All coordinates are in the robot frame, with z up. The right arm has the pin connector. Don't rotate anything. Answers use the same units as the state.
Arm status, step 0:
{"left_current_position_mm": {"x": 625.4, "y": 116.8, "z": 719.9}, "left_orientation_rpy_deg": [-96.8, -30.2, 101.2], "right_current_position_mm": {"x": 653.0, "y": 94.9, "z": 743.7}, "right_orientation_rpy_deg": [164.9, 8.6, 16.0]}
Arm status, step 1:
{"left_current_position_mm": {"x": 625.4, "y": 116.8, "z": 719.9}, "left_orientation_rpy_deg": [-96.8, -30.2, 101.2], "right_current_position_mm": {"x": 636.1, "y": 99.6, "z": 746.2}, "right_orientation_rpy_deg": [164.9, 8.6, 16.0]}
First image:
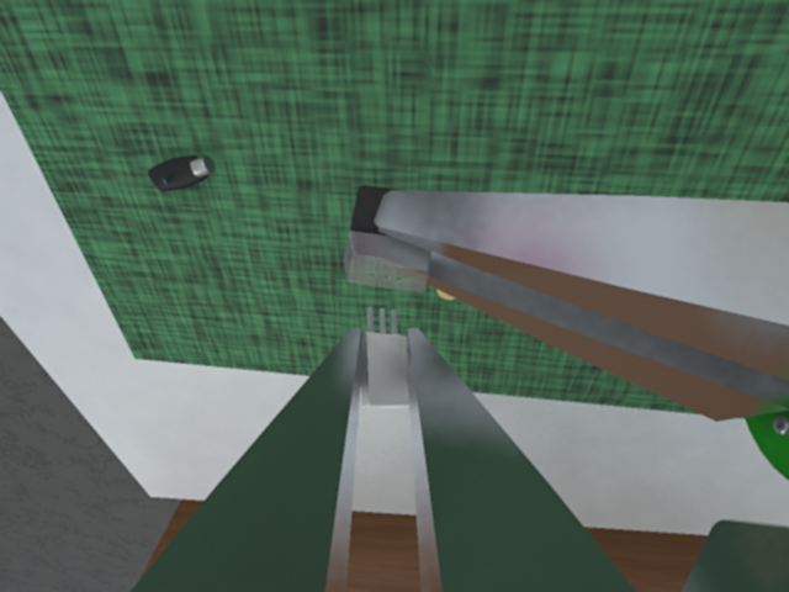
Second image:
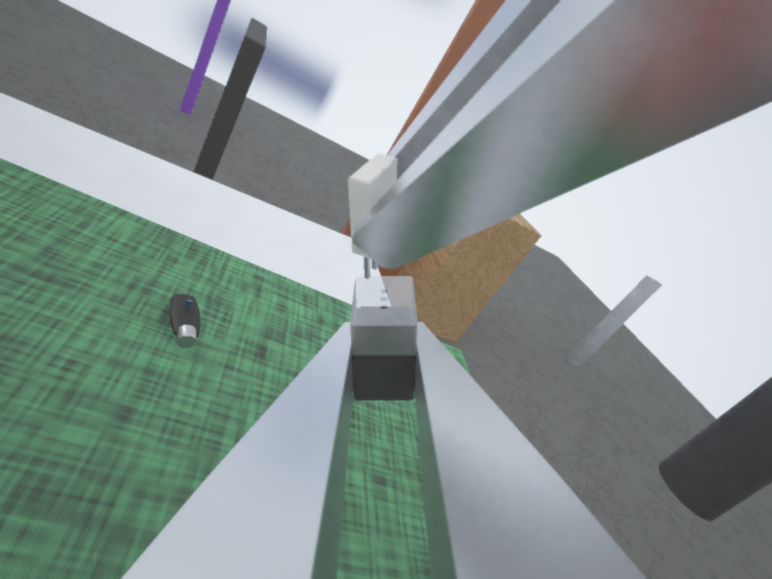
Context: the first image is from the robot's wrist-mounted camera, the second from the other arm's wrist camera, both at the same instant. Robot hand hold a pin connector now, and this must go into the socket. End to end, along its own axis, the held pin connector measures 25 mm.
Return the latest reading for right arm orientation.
[164.9, 8.6, 16.0]
